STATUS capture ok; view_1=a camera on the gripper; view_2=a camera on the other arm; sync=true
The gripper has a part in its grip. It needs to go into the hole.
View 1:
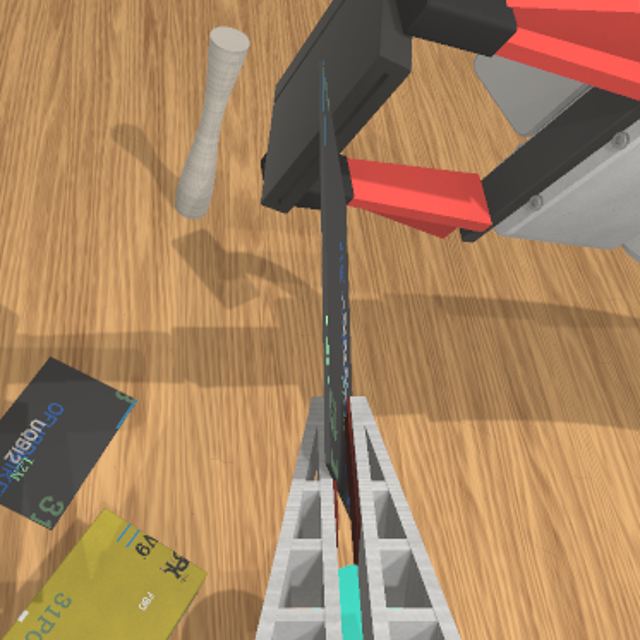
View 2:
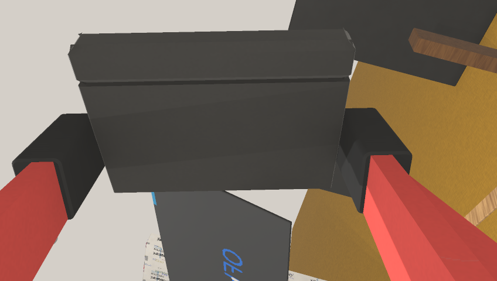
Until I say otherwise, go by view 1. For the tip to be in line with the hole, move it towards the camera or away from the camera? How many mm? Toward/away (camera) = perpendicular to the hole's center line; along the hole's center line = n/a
Away, 3.4 mm
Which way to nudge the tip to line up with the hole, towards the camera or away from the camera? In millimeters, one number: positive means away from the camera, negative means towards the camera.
3.4
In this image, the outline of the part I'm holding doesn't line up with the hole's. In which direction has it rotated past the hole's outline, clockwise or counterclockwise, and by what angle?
Counterclockwise, 35°.
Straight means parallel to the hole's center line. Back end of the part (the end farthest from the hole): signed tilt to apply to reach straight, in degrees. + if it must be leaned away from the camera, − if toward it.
-3°
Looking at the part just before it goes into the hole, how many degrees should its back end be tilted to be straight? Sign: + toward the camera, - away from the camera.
+3°
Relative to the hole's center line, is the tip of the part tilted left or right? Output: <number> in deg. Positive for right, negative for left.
-5
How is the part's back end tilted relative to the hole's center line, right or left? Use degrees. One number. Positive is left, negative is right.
-5
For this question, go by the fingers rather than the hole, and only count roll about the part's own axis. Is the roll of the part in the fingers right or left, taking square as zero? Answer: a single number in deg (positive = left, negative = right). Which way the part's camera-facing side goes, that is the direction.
9
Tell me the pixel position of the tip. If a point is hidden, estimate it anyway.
[334, 142]
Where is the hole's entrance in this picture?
[326, 145]
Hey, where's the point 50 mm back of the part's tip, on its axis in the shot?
[339, 332]
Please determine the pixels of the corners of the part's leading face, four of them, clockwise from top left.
[319, 65], [323, 64], [345, 202], [342, 202]
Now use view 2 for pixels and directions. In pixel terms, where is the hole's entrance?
[223, 179]
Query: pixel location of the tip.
[210, 184]
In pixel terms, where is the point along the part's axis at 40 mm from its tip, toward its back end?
[218, 271]
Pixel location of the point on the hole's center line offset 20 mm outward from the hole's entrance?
[226, 223]
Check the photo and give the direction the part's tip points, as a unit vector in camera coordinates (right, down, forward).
[-0.02, -0.82, -0.58]
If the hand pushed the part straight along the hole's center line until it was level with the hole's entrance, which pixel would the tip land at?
[209, 180]
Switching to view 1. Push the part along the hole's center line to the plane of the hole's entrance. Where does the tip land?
[334, 136]
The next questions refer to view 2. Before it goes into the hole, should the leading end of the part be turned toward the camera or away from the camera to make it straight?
toward
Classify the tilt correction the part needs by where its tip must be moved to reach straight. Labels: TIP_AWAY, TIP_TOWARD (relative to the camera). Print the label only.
TIP_TOWARD
